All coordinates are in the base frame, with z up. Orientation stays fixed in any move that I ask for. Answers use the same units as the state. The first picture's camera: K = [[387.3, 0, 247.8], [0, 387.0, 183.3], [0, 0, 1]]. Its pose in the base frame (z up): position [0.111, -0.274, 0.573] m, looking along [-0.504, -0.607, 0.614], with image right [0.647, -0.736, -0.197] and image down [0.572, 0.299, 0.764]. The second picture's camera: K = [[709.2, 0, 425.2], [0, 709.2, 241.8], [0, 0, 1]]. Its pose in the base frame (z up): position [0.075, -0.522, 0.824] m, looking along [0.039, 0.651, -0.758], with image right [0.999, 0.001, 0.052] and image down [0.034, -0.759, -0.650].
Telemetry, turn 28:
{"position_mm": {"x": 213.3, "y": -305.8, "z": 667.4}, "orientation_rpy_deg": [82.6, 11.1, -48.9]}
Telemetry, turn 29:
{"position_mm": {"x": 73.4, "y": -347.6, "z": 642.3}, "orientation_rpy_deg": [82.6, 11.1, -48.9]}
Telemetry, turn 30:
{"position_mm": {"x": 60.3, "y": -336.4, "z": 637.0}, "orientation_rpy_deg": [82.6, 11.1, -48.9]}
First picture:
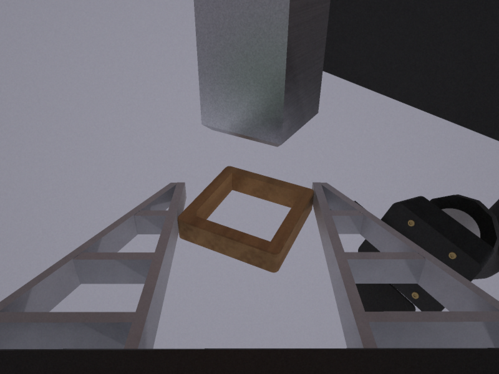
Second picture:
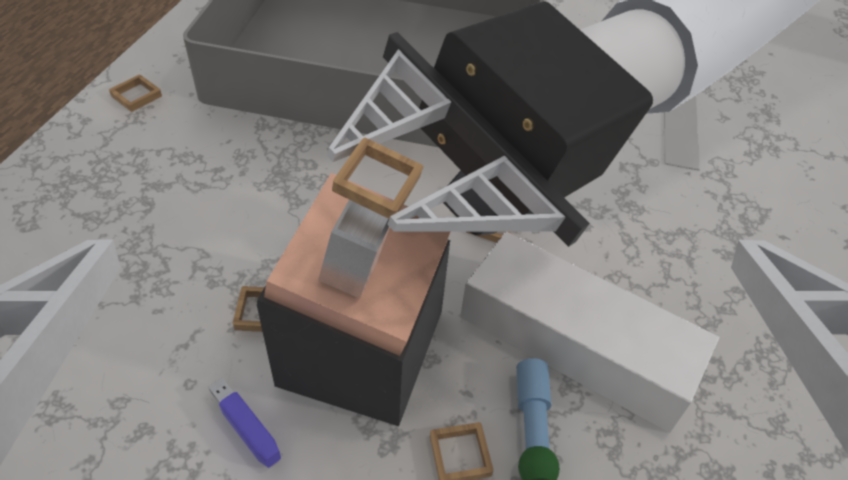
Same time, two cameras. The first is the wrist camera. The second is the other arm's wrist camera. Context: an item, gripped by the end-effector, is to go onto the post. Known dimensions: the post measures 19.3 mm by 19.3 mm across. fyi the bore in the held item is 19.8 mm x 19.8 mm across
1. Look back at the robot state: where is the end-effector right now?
{"x": 60.3, "y": -336.4, "z": 637.0}
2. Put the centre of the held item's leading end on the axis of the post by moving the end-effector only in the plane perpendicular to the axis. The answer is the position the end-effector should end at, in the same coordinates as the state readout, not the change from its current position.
{"x": 59.2, "y": -341.0, "z": 636.9}
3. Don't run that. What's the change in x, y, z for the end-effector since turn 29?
{"x": -13.1, "y": 11.2, "z": -5.3}
